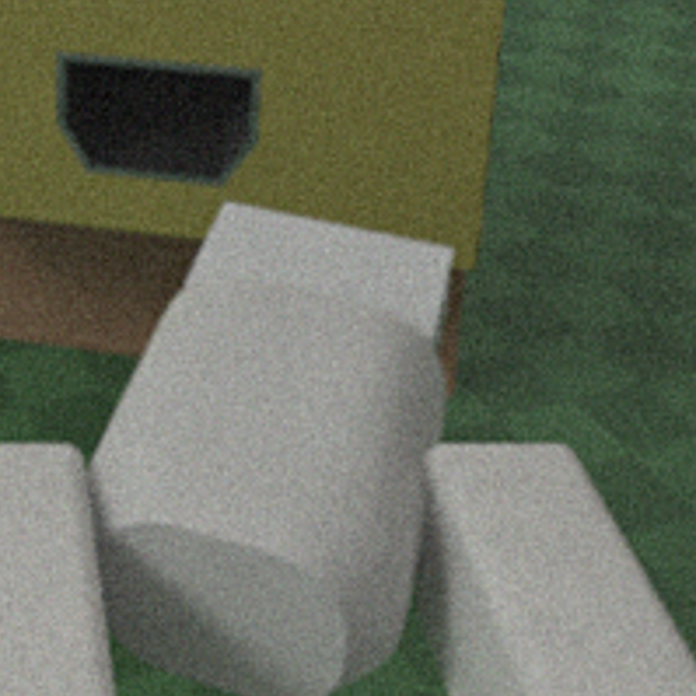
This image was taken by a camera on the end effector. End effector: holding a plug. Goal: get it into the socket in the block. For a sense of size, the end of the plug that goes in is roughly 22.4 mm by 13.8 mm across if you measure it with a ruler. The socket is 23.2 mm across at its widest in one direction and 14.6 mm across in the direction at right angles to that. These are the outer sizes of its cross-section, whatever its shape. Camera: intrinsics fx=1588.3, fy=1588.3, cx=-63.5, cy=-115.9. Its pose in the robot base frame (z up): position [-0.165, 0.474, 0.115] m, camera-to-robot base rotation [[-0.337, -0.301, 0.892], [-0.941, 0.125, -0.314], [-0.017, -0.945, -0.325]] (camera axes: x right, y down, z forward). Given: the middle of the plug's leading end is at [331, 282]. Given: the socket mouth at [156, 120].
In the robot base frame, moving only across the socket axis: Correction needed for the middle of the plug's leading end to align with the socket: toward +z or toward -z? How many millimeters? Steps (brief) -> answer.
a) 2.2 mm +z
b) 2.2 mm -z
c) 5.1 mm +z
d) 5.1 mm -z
Move to the right ≈ -21.6 mm, along [-0.55, -0.83, -0.08]
Move further from the camera ≈ 3.9 mm, along [0.05, 0.07, -1.00]
z: -21.6 × -0.08 + 3.9 × -1.0 = -2.2 mm
=> b
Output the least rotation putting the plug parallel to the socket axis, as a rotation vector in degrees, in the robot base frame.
[0, 0, 9]
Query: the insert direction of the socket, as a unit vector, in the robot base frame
[0.83, -0.56, 0.00]
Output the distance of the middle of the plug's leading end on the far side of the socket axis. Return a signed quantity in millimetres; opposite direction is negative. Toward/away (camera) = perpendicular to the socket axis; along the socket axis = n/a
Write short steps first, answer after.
Leading end at [331, 282], socket at [156, 120]
Gap along the axis ≈ 35.4 mm
Pushed straight in, it lands at [335, 122]
Its miss has a component of 27.9 px nearer to the camera
Scale that way ≈ 7.24 px/mm
Offset = 27.9 / 7.24 = 3.9 mm
=> -3.9
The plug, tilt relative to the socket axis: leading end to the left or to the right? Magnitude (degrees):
Right, 9 degrees
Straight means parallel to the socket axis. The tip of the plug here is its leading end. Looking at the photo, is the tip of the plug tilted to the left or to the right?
To the right.
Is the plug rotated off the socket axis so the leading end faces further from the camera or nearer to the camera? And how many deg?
Nearer, 1 degree
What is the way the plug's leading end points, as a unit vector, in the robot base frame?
[0.73, -0.68, 0.01]
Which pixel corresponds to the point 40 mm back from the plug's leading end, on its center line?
[239, 548]
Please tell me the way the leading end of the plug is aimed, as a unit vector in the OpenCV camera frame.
[0.40, -0.31, 0.86]
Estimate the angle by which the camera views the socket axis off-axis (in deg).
28 degrees
